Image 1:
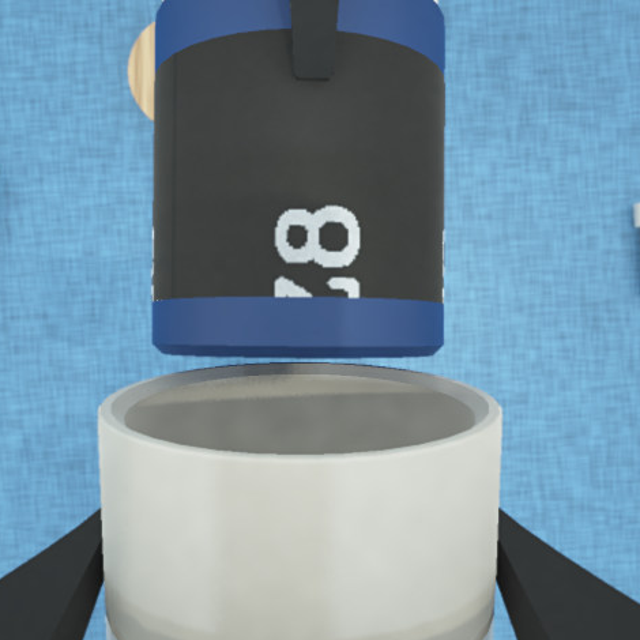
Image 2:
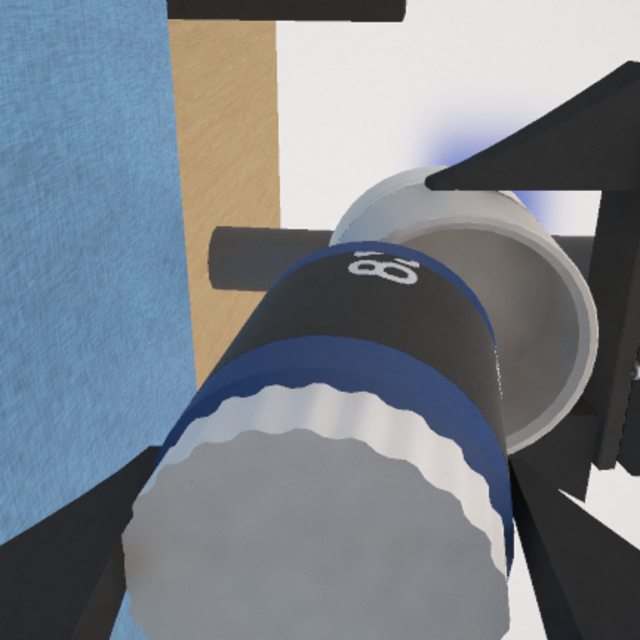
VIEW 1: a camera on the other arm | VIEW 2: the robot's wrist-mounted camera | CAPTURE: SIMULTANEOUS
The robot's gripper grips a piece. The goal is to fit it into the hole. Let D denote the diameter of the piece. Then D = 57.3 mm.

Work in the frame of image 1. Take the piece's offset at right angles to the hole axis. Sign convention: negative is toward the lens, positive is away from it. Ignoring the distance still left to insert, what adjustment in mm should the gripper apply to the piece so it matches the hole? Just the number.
-20

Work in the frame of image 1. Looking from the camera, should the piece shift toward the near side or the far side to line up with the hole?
Near side

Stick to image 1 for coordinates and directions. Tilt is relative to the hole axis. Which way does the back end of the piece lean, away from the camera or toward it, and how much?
Away from the camera, 8 degrees.

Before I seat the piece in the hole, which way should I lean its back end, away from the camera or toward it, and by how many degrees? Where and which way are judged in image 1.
Toward the camera, by 8 degrees.

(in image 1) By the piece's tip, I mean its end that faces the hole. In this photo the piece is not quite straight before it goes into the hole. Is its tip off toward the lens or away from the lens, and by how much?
Toward the lens, 8°
